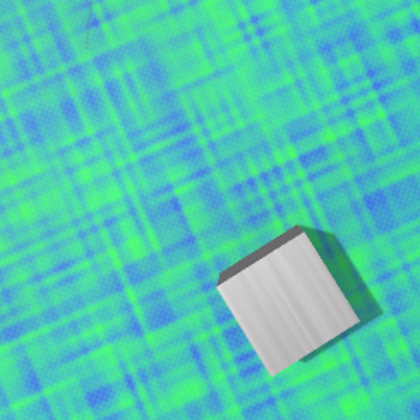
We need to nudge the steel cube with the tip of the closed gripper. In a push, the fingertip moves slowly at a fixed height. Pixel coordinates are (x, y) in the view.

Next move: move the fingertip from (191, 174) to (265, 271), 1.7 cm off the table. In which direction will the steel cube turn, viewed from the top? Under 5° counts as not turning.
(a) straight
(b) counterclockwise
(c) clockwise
a
